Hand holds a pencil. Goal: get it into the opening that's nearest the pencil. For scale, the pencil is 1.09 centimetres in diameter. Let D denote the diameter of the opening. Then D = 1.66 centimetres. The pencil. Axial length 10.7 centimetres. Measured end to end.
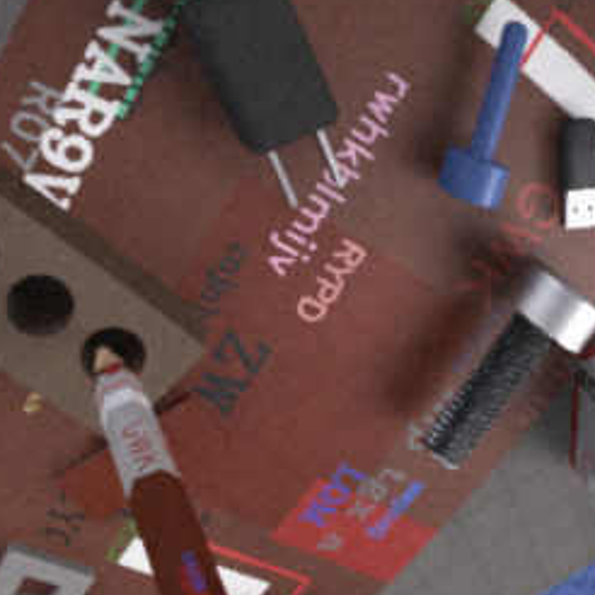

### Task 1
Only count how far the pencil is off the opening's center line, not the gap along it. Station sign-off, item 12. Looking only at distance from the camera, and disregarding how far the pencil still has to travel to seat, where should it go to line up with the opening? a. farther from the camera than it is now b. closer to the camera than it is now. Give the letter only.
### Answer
a
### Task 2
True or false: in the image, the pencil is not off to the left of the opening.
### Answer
False
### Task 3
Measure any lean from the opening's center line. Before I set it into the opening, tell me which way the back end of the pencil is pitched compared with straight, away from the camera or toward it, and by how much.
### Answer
Away from the camera by 7°
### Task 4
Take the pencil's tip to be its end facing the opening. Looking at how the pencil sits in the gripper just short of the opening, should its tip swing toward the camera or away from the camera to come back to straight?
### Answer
Its tip should swing 7° away from the camera.
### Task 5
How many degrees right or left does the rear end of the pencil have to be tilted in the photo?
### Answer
11° left.
